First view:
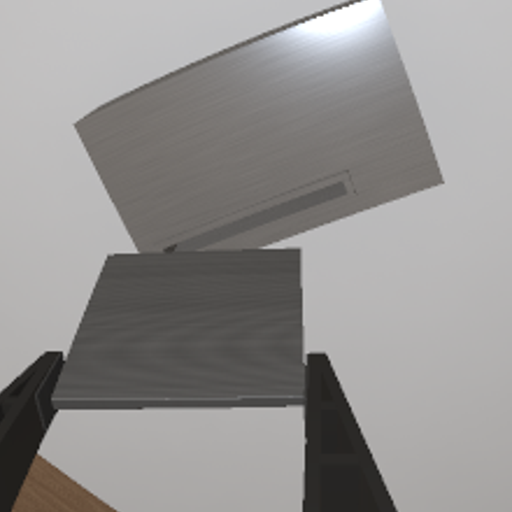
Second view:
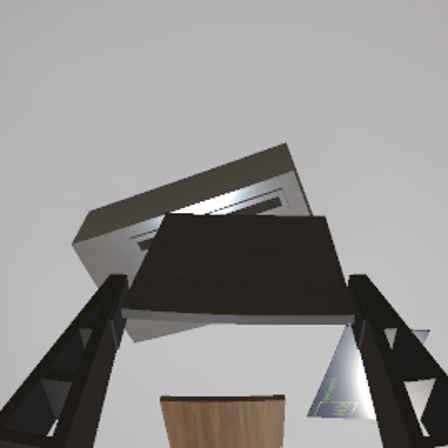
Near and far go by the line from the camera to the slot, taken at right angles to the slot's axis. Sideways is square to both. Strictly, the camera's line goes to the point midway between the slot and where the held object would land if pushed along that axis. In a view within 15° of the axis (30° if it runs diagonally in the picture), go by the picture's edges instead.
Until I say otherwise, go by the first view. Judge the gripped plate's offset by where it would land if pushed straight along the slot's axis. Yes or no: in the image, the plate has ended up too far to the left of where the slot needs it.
Yes

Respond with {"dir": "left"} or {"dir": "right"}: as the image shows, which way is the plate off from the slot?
{"dir": "left"}

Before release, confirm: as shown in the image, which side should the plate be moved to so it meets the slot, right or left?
Right

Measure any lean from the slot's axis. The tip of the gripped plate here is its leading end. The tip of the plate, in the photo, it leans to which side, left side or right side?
left

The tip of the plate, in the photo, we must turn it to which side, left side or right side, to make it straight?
right

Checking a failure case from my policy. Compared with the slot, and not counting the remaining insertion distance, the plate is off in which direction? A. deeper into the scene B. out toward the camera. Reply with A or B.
A

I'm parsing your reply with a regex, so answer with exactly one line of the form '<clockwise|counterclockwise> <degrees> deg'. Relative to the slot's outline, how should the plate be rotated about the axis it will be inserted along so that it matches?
counterclockwise 21 deg

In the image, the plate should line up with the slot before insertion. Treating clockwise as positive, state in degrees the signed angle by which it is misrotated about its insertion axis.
+21°

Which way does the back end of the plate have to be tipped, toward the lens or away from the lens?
Toward the lens

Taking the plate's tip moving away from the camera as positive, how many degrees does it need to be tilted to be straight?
6°

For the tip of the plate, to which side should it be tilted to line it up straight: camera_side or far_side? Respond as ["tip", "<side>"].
["tip", "far_side"]
